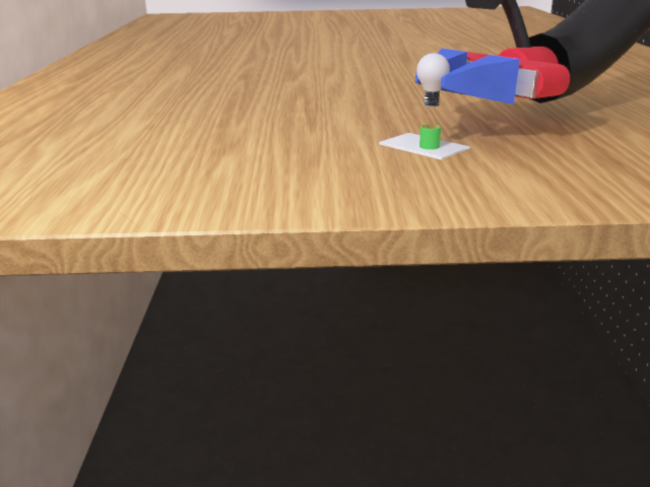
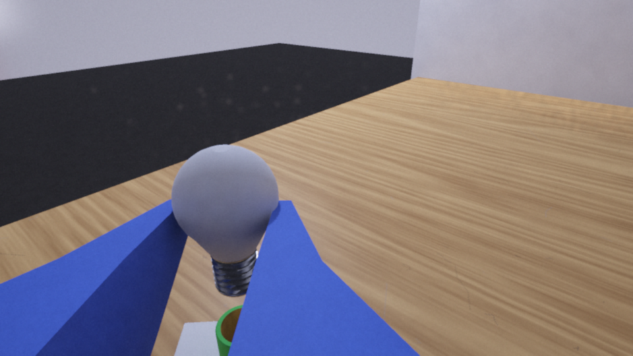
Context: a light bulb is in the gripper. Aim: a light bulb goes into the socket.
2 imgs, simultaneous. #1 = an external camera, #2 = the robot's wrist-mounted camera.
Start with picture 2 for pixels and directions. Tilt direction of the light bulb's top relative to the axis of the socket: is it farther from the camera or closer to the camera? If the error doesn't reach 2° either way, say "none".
none
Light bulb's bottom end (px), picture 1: [431, 105]
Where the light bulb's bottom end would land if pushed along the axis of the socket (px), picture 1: [430, 126]
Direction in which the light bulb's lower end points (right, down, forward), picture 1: [0.02, 0.90, 0.43]
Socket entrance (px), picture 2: [243, 324]

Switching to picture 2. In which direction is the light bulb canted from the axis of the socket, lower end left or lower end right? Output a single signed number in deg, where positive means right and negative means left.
0
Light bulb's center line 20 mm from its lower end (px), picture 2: [231, 229]
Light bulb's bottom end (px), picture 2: [237, 282]
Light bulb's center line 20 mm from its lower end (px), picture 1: [432, 82]
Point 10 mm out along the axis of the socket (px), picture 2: [240, 302]
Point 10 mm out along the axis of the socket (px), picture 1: [431, 115]
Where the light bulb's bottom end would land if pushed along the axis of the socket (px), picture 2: [243, 324]
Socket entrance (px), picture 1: [430, 126]
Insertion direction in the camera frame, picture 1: [0.02, 0.90, 0.43]

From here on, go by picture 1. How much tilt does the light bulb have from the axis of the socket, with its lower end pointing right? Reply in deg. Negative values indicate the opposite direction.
0
